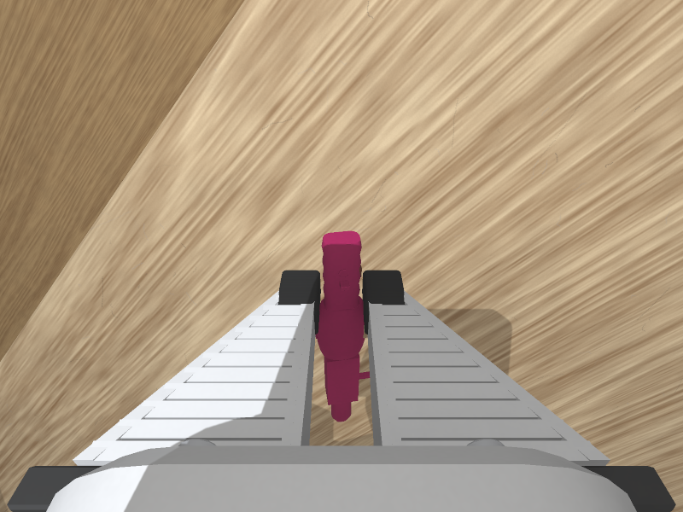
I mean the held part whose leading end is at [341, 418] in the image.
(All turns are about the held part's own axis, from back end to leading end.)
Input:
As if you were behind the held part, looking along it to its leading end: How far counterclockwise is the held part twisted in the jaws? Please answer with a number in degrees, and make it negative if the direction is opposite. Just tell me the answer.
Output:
9.7
